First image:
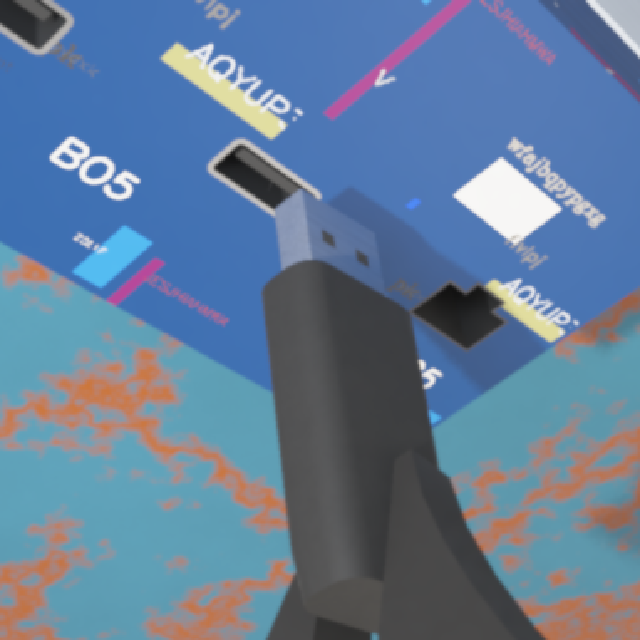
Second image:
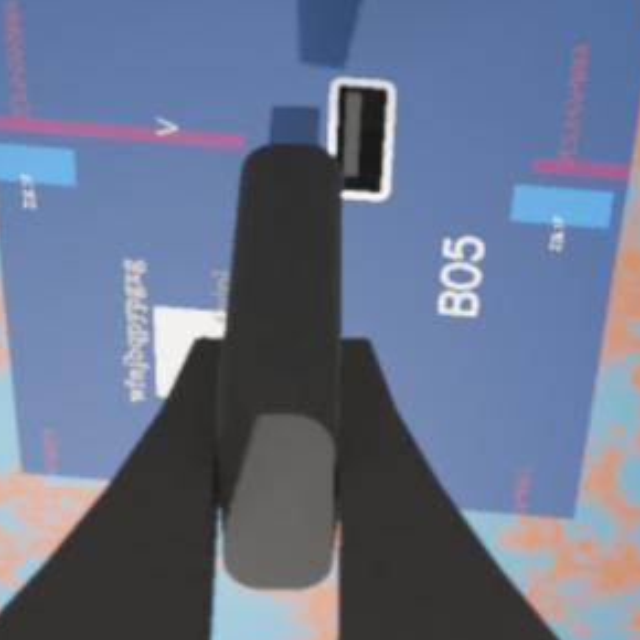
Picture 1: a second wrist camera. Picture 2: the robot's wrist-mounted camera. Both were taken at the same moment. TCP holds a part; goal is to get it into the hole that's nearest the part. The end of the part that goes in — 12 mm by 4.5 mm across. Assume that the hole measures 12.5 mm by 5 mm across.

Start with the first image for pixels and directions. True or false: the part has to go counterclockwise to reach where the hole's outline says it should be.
False.

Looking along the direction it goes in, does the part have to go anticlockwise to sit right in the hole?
No

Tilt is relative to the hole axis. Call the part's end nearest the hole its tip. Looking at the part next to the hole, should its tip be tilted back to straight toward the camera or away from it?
Its tip should be tilted back away from the camera.

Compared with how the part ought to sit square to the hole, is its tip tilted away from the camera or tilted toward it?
Toward it

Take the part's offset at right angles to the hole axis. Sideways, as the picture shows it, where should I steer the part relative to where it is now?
Further left

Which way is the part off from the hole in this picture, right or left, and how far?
Right, 6.1 mm

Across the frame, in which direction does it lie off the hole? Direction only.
right

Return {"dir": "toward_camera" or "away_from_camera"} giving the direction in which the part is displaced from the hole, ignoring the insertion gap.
{"dir": "toward_camera"}

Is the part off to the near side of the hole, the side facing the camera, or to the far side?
near
